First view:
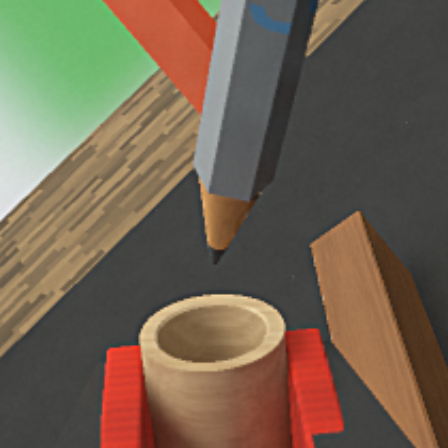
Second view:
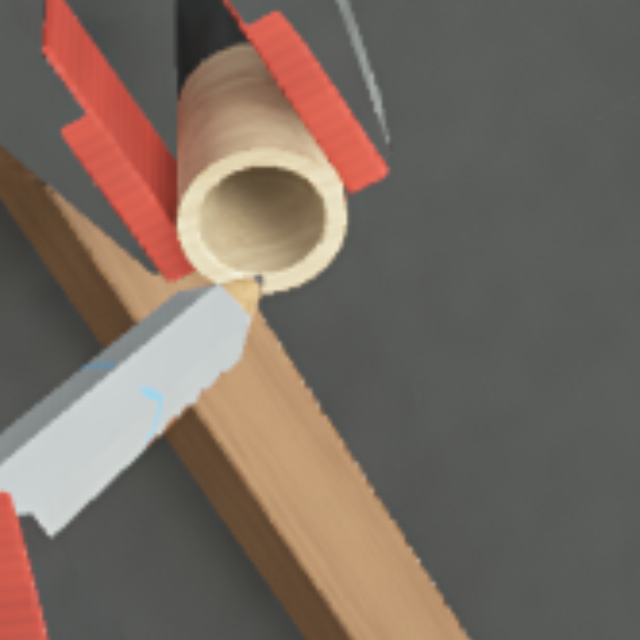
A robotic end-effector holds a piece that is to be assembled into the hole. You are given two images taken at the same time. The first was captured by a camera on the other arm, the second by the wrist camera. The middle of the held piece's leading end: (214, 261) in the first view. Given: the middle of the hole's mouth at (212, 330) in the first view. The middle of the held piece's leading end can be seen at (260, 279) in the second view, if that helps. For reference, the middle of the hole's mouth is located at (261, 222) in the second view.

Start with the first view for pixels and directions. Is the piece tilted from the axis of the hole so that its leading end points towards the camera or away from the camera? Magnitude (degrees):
Away, 23°
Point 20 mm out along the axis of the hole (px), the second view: (268, 318)
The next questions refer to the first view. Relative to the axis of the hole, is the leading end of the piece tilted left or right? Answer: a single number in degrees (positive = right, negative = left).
-11
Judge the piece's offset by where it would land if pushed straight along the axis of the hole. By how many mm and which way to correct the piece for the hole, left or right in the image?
1.2 mm left
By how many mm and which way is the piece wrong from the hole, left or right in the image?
1.2 mm right
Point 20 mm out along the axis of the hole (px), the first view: (197, 192)
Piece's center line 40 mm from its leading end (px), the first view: (267, 10)
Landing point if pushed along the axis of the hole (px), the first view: (220, 325)
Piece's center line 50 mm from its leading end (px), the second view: (79, 437)
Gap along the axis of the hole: 9.5 mm
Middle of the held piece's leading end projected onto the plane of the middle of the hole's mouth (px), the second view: (257, 235)
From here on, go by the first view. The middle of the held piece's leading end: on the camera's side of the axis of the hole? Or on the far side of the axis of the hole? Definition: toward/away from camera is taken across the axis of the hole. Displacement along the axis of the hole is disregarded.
Far side
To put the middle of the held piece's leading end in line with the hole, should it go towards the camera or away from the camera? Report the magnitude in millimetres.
Towards, 1.2 mm
